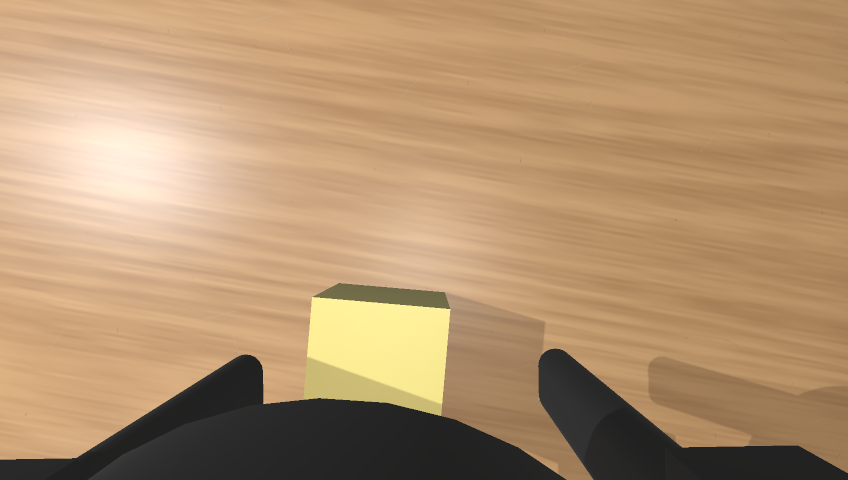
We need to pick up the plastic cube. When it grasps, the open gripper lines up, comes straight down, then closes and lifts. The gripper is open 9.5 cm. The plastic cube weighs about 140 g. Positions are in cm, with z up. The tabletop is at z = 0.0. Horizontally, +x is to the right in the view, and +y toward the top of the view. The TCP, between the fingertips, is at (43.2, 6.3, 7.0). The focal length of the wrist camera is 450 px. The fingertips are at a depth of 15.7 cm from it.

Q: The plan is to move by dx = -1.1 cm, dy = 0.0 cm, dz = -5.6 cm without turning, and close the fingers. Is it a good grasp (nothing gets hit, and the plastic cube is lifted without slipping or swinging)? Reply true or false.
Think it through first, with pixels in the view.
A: Open fingertips: (285, 344) and (485, 340)
Their height above the table: 1.3 cm
Way in: clear.
The fingers overlap it by 4.0 cm from their tips.
Width at the pads: 5.4 cm
Once gripped, the pads press on it about 5° from head-on.
Weight: about 140 g
Center of mass: (382, 354), 0.2 cm horizontally from the middle of where it's gripped
The pads can hold that.
Answer: true

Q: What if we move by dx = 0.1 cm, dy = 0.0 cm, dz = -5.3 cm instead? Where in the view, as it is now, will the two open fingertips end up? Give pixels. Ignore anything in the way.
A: (308, 347) and (512, 343)

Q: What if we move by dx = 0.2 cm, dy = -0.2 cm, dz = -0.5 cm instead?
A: (275, 386) and (539, 381)
